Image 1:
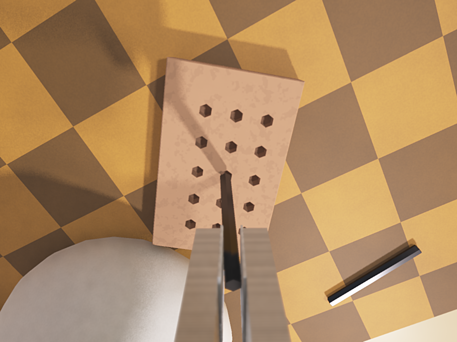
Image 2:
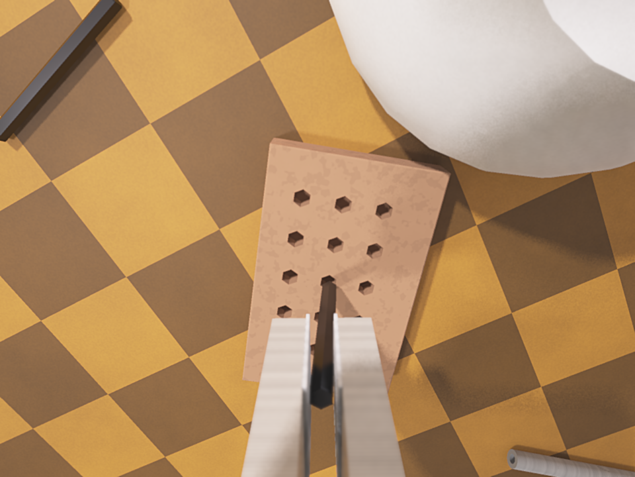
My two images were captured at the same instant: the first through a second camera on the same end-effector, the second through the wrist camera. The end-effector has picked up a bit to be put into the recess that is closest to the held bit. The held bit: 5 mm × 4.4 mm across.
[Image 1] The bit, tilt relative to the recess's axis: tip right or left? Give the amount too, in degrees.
Left, 3°
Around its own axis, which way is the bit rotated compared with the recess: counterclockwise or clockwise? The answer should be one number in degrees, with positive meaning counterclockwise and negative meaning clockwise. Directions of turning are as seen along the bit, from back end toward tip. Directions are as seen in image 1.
10
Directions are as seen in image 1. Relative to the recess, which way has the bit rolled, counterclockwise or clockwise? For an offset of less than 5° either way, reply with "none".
Counterclockwise
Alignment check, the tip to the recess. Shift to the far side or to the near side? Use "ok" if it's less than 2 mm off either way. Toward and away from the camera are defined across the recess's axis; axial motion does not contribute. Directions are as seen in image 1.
ok
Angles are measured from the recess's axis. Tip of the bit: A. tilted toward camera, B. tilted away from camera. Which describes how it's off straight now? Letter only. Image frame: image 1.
A
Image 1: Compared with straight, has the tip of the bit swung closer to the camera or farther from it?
closer
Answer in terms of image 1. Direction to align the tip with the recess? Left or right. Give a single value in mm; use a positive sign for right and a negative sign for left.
0.3
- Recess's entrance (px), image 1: [226, 176]
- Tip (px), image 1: [225, 177]
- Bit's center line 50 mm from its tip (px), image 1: [232, 272]
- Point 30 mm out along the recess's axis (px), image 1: [224, 211]
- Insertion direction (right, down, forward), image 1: [-0.01, -0.37, 0.93]
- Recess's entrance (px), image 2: [328, 282]
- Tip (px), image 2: [329, 288]
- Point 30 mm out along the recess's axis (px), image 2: [330, 339]
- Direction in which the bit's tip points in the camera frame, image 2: [0.04, -0.25, 0.97]
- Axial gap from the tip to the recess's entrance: 2.8 mm
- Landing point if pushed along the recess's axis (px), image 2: [329, 283]
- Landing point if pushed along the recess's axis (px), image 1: [225, 175]
